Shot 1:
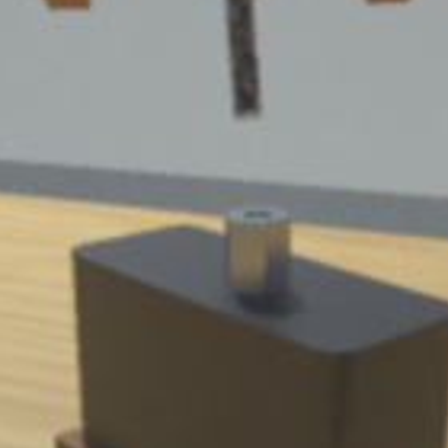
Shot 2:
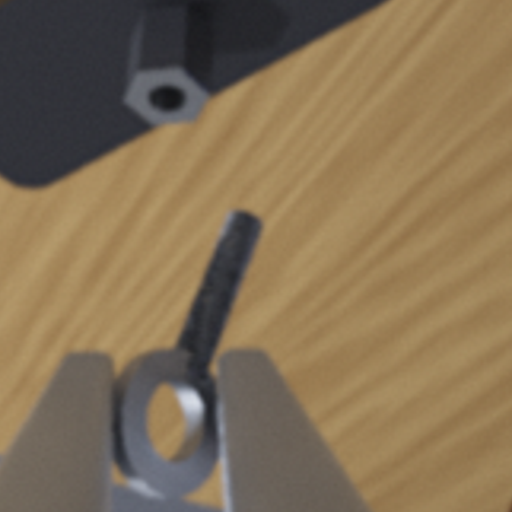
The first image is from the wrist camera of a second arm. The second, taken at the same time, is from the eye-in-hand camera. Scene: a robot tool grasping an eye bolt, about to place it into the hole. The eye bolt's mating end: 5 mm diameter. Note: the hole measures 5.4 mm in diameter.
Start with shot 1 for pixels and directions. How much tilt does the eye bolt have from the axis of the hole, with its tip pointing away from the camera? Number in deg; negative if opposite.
-18
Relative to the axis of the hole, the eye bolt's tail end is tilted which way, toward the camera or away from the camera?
away
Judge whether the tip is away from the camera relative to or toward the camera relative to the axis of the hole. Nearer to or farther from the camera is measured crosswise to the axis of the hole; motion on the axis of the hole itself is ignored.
toward
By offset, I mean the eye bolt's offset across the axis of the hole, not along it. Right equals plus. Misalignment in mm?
-1.8 mm
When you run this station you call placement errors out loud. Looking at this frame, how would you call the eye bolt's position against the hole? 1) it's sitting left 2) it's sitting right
1
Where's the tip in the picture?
(248, 116)
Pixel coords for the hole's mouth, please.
(257, 214)
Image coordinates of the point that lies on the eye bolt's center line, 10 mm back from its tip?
(243, 55)
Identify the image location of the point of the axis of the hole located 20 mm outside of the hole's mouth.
(259, 101)
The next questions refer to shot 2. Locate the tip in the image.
(246, 220)
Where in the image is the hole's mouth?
(167, 99)
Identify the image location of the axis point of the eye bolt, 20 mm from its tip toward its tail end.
(192, 357)
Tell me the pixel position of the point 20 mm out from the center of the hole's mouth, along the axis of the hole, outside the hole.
(159, 212)
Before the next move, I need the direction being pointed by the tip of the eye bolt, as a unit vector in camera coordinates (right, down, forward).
[0.36, -0.70, 0.61]
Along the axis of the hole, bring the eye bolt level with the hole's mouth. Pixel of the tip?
(246, 112)
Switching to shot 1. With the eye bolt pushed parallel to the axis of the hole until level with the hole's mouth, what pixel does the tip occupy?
(247, 230)
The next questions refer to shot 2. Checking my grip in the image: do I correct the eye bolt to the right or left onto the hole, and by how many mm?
Left, 11.1 mm
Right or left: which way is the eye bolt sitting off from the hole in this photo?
right
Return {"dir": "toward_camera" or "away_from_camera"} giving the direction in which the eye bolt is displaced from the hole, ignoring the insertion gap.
{"dir": "away_from_camera"}
